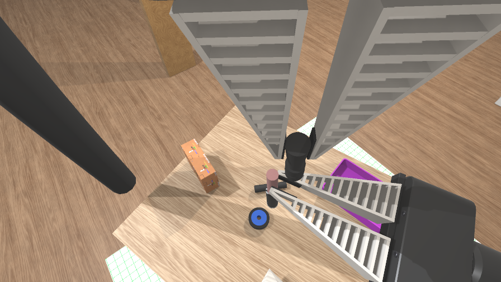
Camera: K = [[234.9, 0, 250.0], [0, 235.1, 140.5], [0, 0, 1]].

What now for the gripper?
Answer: Tilt the grasped cover's back end 2.4° right and 6.1° farther from the camera, pivoting on its leading end. Move the grasped cover 18 mm left and 4 mm closer to the camera. Then slide it straight on.
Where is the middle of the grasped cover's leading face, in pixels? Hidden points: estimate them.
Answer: (294, 172)
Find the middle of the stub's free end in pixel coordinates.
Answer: (272, 174)
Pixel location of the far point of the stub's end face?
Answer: (273, 168)
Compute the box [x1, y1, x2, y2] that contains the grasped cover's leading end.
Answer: [284, 163, 303, 181]
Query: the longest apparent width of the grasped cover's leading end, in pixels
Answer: 19 px
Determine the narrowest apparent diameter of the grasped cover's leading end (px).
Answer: 18 px
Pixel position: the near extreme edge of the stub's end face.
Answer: (271, 180)
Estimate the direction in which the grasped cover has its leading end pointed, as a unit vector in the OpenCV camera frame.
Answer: [0.14, 0.36, 0.92]
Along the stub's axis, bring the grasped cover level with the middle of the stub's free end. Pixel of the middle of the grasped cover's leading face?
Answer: (293, 173)
